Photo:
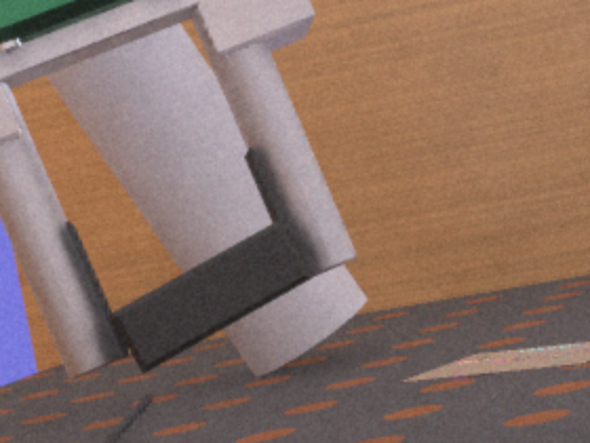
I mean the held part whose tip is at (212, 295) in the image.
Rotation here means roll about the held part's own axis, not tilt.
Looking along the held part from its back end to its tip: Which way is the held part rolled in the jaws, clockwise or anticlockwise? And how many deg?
clockwise, 6°
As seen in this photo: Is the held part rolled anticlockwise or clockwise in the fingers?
anticlockwise
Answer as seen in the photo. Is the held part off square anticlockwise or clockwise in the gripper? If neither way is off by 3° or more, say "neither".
anticlockwise
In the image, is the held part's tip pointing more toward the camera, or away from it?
toward
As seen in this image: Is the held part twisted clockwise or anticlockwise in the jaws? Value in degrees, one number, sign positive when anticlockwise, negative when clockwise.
6
